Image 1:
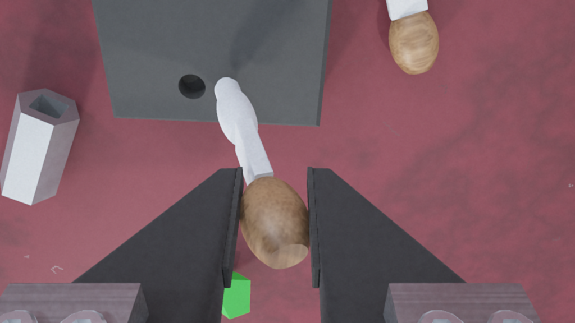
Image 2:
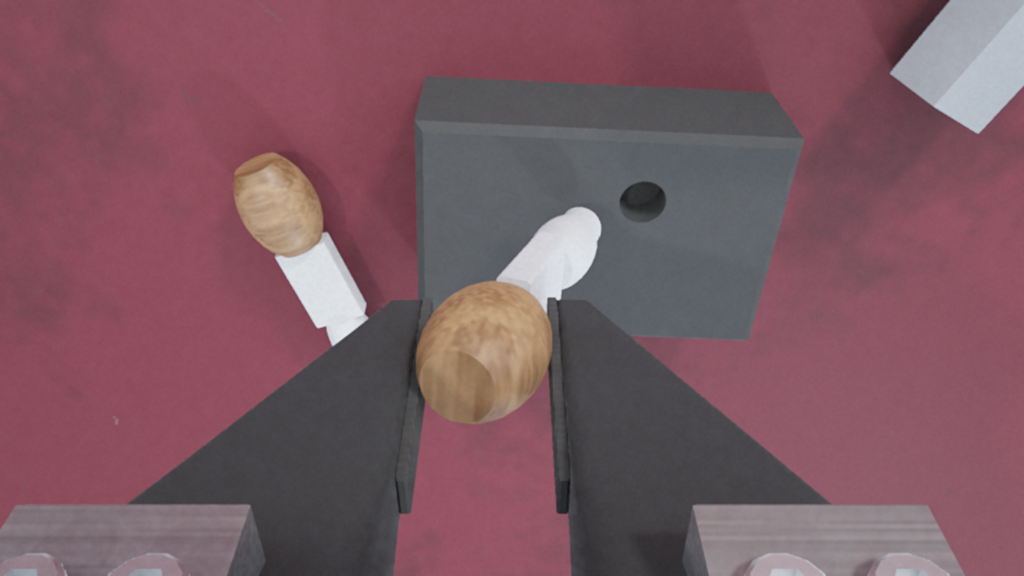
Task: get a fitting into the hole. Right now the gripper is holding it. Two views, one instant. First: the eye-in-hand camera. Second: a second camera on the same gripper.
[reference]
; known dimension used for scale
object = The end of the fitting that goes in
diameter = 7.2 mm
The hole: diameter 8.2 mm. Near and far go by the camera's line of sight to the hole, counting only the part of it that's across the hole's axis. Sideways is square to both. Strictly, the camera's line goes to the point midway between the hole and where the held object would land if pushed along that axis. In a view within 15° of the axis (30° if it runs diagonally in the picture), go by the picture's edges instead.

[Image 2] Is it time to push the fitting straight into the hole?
Not yet. Tilt the fitting's back end 14 degrees right and 16 degrees away from the camera, pivoting on its tip. Shift the fitting 11 mm right. Then push it straight in.
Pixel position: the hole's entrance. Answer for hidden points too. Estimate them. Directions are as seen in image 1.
(191, 86)
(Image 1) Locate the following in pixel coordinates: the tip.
(225, 84)
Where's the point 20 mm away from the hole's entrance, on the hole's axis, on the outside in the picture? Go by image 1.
(178, 119)
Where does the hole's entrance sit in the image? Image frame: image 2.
(642, 202)
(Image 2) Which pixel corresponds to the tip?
(582, 224)
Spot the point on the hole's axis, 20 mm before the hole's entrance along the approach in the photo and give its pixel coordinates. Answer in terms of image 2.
(659, 264)
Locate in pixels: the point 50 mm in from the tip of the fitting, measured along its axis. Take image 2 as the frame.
(488, 347)
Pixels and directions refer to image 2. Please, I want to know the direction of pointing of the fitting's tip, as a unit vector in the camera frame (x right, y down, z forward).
[0.30, -0.36, 0.88]
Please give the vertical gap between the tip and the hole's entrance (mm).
4 mm
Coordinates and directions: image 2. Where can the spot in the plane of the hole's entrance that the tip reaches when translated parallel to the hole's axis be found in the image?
(581, 214)
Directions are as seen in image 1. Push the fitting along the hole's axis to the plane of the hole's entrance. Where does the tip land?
(226, 79)
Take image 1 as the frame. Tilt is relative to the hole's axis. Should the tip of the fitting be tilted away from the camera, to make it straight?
Yes
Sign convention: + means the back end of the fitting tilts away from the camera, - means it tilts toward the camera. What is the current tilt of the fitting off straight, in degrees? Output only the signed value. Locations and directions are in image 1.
+5
